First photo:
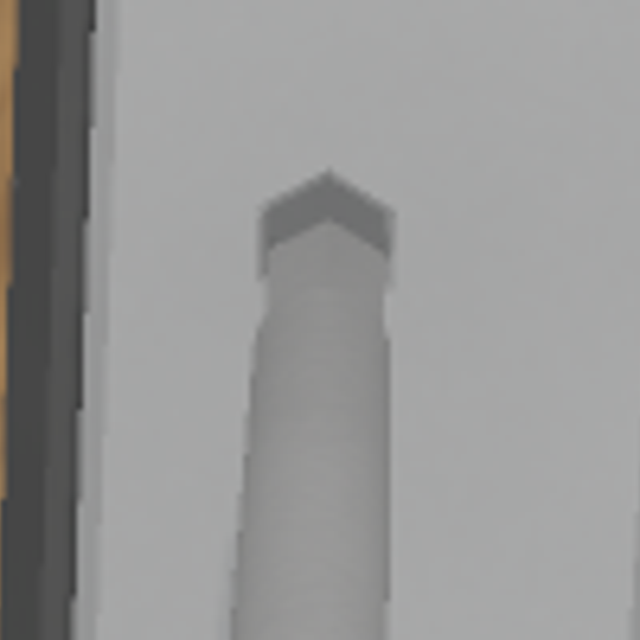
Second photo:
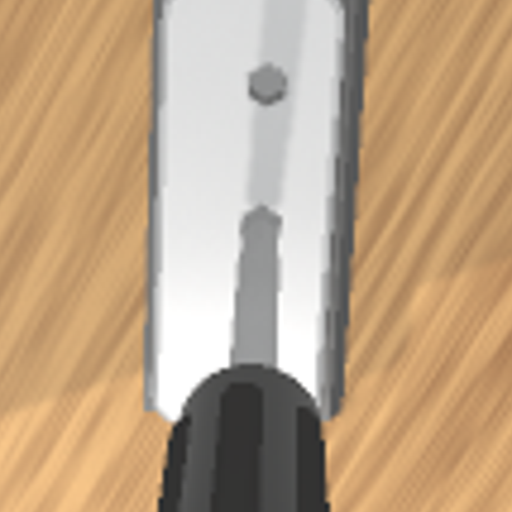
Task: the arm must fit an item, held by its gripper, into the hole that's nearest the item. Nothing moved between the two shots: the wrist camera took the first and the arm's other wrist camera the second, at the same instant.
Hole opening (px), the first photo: [325, 247]
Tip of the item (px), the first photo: [325, 281]
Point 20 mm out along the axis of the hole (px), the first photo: [318, 395]
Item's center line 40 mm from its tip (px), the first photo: [310, 613]
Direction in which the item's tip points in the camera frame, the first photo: [0.00, -0.36, 0.93]
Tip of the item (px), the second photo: [259, 237]
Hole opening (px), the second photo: [260, 226]
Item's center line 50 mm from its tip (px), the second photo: [253, 372]
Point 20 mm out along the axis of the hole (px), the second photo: [258, 272]
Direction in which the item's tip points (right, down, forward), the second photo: [0.01, -0.37, 0.93]
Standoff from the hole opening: 4.8 mm
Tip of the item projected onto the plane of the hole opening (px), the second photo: [260, 226]
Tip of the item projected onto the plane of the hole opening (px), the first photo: [327, 247]
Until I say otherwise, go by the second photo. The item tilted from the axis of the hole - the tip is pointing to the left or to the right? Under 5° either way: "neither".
neither
